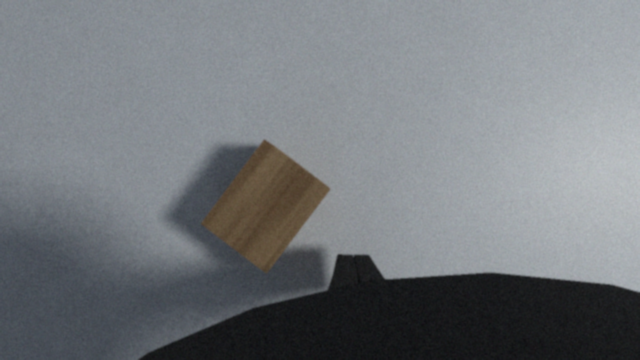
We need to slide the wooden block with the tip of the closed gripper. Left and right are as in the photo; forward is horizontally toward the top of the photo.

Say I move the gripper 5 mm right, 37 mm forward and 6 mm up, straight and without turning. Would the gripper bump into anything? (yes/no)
no

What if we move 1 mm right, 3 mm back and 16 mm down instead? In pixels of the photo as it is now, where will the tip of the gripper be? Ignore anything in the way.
(352, 274)
